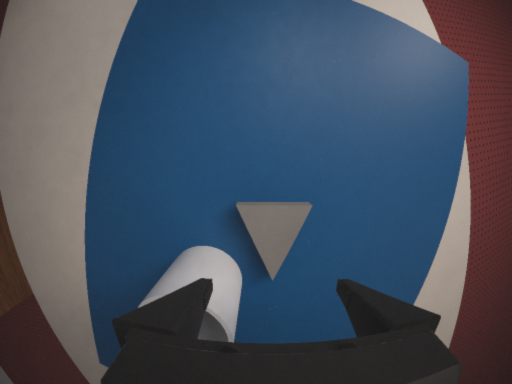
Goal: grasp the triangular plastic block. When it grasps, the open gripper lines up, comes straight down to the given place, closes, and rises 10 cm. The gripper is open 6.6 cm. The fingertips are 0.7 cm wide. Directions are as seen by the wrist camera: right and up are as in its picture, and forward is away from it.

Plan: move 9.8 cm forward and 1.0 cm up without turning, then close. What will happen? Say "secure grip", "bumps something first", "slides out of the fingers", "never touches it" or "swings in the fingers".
never touches it

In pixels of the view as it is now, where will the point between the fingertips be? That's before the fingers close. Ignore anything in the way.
(267, 235)

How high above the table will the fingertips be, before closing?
2.1 cm

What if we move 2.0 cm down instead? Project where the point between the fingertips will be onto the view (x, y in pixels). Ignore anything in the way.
(275, 319)

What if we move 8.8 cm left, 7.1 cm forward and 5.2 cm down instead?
(169, 305)

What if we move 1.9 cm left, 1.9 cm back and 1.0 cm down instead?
(236, 321)

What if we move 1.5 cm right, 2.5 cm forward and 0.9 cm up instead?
(297, 256)

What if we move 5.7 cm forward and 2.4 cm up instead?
(270, 226)

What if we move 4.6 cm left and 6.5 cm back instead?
(135, 358)

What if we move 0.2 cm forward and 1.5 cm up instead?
(276, 257)
